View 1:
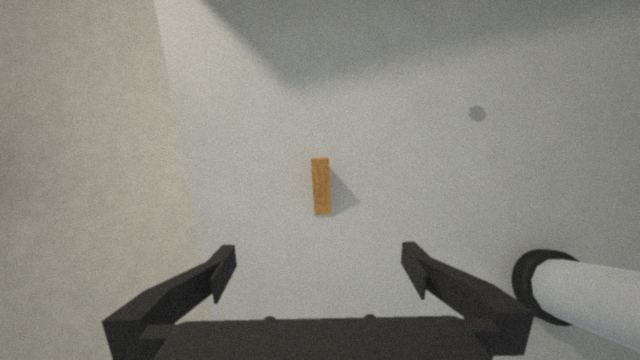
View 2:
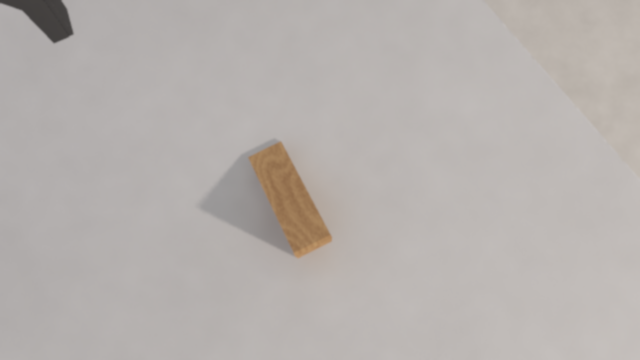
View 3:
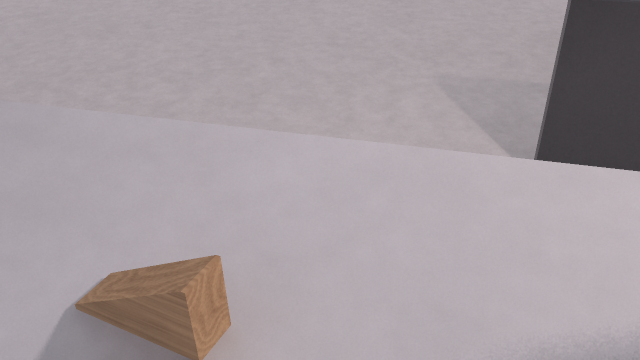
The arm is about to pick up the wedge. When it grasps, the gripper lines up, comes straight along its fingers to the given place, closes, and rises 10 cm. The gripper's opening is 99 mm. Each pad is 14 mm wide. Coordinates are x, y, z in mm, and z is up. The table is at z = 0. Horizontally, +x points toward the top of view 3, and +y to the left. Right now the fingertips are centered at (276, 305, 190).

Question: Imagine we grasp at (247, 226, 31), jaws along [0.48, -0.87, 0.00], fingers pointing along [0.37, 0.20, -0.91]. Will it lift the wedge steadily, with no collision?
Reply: No.
